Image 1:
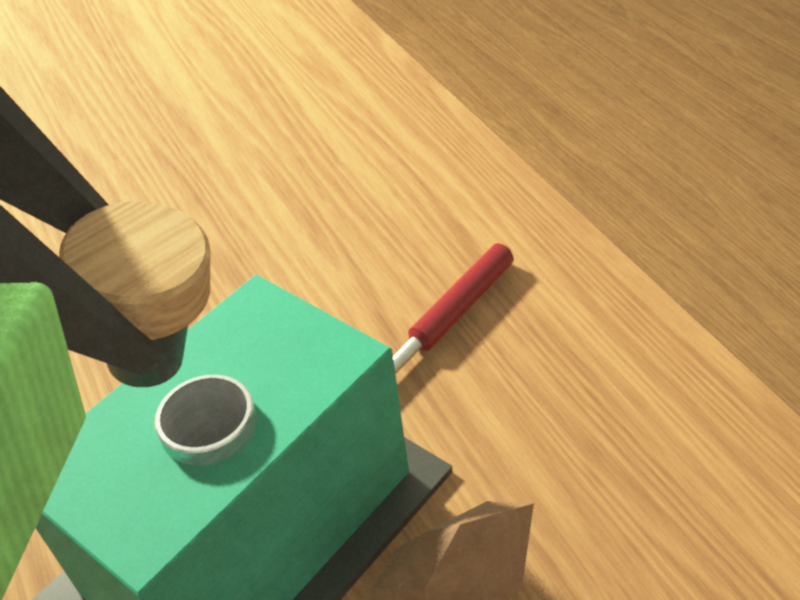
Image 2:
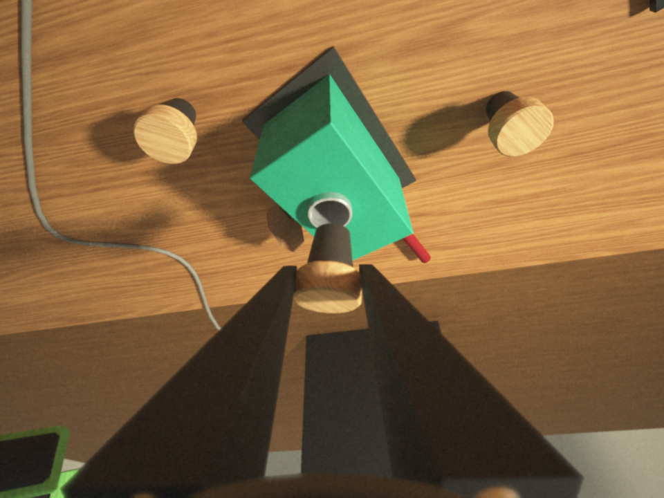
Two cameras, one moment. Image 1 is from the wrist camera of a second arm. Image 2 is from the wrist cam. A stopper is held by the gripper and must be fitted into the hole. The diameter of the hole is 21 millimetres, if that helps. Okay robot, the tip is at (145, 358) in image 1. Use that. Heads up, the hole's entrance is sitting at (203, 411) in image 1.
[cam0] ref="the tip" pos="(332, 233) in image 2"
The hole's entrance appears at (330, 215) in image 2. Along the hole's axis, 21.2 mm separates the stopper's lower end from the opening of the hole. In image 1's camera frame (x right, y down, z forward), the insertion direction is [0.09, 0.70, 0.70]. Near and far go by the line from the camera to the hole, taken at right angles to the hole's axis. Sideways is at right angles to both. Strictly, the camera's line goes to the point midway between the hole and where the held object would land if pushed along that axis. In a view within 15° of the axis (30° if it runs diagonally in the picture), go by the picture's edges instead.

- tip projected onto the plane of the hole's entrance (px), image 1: (169, 417)
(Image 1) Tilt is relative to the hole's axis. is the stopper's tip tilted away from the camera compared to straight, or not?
yes
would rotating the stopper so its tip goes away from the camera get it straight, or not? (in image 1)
no
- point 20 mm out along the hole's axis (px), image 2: (330, 243)
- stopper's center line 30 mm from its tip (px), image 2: (327, 292)
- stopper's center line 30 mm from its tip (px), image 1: (136, 262)
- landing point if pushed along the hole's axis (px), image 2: (332, 204)
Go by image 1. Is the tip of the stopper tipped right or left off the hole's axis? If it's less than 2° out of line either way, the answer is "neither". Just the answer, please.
left
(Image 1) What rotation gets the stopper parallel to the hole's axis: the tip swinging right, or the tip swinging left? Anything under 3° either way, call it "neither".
right
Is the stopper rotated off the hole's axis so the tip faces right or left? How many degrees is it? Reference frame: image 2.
right, 5.3°
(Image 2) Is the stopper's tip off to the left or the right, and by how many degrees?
The right, 5.3°
